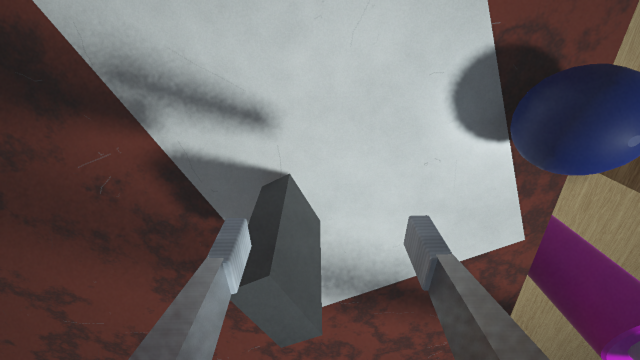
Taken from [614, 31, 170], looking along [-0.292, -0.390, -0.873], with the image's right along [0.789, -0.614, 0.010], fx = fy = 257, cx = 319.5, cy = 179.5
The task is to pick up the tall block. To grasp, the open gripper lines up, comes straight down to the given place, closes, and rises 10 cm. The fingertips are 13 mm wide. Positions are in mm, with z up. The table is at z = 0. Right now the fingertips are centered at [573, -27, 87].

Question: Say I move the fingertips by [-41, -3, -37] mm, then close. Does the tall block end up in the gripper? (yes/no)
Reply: yes

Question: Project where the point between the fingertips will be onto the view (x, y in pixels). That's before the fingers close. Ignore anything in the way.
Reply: [271, 226]

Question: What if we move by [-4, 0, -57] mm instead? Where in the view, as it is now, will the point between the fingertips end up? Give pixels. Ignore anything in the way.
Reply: [318, 173]

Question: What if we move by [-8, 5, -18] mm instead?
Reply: [306, 209]

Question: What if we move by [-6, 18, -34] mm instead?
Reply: [295, 170]

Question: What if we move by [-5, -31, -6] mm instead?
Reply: [356, 266]

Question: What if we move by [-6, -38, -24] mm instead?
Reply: [357, 249]

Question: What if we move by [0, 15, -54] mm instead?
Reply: [308, 154]

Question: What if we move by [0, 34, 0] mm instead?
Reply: [271, 175]

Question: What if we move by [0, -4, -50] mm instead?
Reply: [328, 179]
